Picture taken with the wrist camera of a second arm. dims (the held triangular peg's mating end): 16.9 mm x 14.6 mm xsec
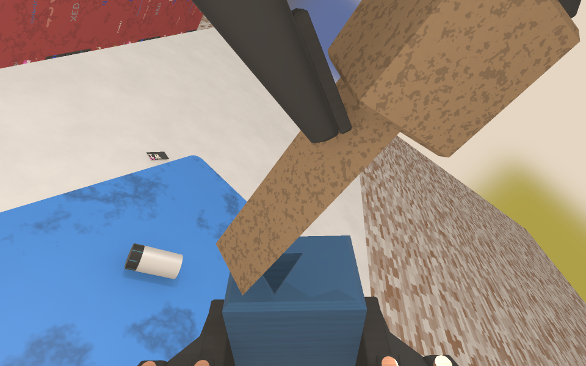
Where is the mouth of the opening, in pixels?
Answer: (275, 264)

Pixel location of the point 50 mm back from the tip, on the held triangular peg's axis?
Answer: (353, 136)

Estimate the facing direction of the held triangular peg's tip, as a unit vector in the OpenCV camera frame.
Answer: [-0.55, 0.67, 0.50]

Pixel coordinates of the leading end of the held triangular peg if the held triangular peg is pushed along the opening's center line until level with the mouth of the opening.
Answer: (244, 281)

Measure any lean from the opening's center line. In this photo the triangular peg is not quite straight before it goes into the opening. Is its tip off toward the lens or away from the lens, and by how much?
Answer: Away from the lens, 8°

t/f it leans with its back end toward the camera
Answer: true

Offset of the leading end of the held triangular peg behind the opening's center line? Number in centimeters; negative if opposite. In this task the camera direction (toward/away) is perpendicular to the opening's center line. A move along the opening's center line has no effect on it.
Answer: -0.5

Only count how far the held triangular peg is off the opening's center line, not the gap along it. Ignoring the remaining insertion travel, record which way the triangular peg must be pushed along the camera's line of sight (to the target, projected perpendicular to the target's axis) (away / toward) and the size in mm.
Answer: Away, 5 mm

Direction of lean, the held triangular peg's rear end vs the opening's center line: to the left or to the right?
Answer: Right

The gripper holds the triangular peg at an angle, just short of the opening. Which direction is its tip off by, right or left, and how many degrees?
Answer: Left, 33 degrees

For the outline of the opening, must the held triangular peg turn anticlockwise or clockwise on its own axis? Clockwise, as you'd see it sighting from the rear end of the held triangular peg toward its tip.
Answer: Clockwise
